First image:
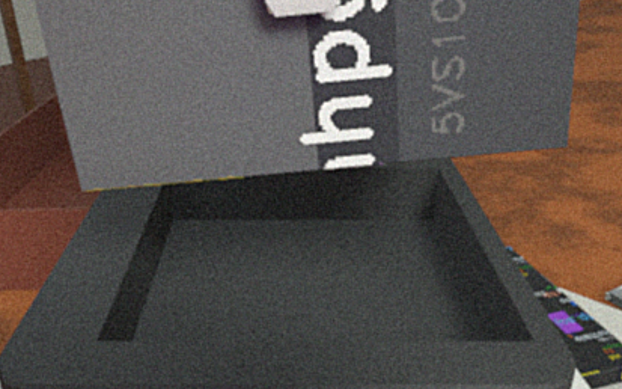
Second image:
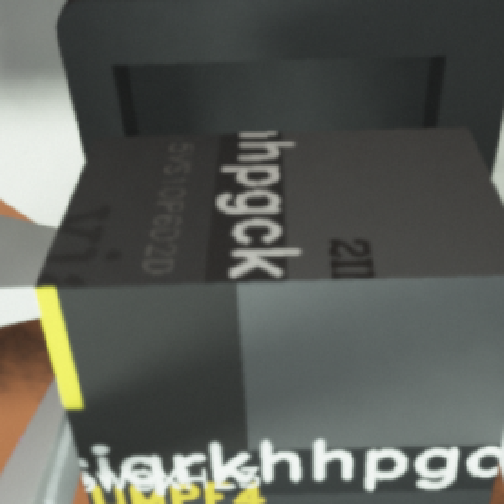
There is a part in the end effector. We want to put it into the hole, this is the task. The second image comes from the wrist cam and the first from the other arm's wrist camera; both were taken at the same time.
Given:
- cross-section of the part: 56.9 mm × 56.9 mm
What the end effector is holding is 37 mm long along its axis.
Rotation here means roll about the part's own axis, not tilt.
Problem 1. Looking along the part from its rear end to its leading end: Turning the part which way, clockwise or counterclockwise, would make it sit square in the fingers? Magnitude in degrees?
0°
